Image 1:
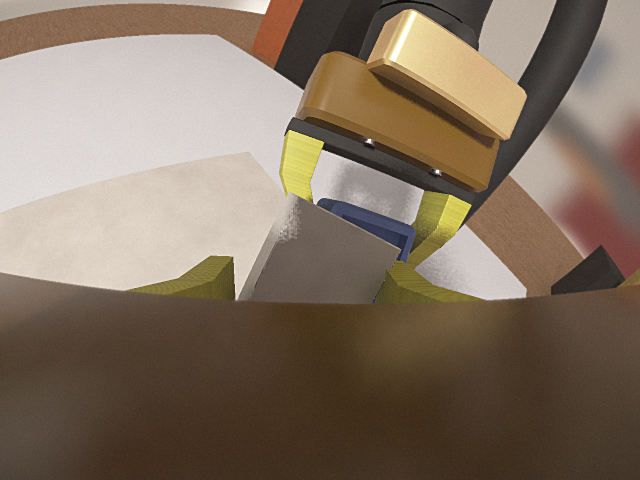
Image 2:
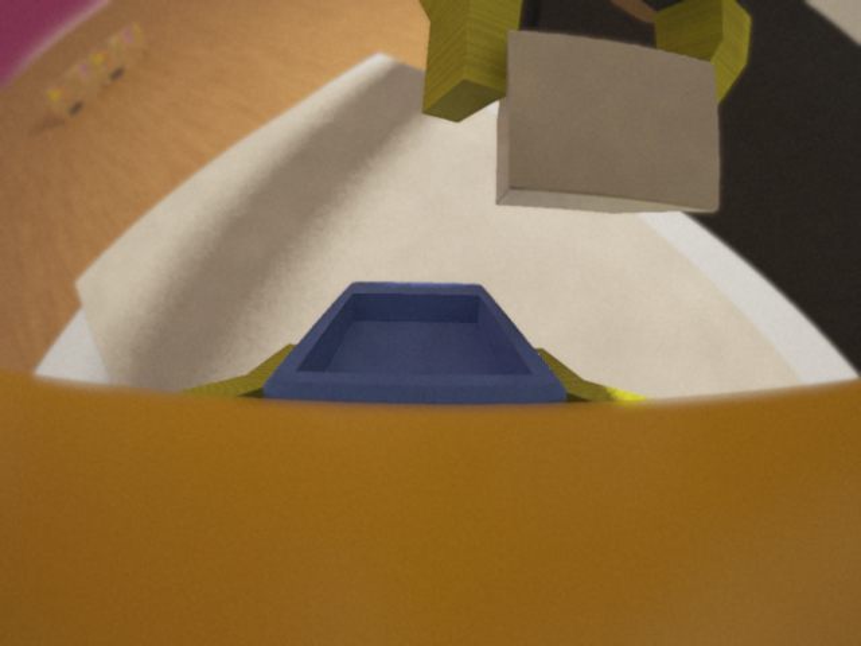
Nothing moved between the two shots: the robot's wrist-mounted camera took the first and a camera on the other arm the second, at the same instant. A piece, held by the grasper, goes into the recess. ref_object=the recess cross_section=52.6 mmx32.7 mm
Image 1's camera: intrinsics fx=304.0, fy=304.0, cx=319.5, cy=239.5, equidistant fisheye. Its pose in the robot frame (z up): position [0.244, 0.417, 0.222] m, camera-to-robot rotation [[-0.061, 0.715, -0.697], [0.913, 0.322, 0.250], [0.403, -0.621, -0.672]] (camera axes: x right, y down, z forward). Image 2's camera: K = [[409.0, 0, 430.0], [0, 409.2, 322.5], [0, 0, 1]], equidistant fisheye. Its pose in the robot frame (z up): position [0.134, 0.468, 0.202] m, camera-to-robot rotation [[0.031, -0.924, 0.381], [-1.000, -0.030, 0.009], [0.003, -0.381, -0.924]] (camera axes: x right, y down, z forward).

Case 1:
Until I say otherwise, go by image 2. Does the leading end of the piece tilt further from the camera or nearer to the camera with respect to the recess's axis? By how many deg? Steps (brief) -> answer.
If it were straight, the piece would be seen about 92° from end-on
It's seen about 93° from end-on
Its back end leans 93 - 92 = 1° further from the camera, so its leading end points nearer to the camera
=> 1° nearer
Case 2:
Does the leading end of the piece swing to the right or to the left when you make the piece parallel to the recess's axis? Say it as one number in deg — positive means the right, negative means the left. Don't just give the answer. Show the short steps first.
Leading end at [579, 205]
20 mm back along its center line: [580, 107]
If it were straight, that would be at [581, 106]
The difference has a component of 1.2 px to the left
At about 4.94 px/mm, that's 1.2 / 4.94 = 0.2 mm
Its back end leans asin(0.2 / 20) = 1° that way, so its leading end points to the right
=> -1
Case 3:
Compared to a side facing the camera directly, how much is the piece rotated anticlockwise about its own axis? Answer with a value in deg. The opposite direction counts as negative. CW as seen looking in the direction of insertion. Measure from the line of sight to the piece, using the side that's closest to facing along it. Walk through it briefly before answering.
Across its leading end, its midline runs from [501, 200] to [650, 212]
Square to the camera, that would run from [502, 201] to [655, 212]
So it's rolled about 13° anticlockwise
=> +13
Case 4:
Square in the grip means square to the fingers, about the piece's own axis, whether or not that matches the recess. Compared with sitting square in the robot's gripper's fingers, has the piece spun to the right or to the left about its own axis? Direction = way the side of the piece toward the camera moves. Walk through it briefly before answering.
Across its leading end, its midline runs from [501, 200] to [650, 212]
Square in the fingers, that would run from [512, 198] to [632, 212]
So it's rolled about 26° to the left
=> Left
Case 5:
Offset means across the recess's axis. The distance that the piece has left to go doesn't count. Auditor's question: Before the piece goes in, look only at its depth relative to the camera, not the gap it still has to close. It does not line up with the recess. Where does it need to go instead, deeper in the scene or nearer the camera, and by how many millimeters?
Nearer the camera, 6.0 mm
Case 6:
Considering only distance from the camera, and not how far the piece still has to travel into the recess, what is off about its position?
It is too far from the camera
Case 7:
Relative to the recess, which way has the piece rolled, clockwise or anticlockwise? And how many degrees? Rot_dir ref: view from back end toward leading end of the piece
9° clockwise
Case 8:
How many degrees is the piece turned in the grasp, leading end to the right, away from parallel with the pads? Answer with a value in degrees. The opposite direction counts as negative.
+9
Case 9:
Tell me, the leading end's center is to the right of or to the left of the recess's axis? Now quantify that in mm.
30.7 mm right
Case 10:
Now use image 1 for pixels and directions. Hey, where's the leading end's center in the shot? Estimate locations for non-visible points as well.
[297, 281]
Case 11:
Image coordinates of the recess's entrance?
[357, 282]
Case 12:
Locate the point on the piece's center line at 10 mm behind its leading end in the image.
[301, 292]
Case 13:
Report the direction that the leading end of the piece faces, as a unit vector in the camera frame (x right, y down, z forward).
[-0.20, -0.21, 0.96]
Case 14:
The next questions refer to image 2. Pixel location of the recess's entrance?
[415, 321]
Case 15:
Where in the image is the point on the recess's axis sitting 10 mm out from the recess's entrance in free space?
[416, 270]
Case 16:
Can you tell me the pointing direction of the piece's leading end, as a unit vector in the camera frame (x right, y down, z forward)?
[-0.02, 0.97, 0.25]
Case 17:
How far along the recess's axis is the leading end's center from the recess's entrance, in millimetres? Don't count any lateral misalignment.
24.1 mm
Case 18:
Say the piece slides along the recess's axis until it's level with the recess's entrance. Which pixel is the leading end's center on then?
[569, 324]
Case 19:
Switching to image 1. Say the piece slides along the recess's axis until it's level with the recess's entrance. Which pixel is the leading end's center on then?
[289, 263]
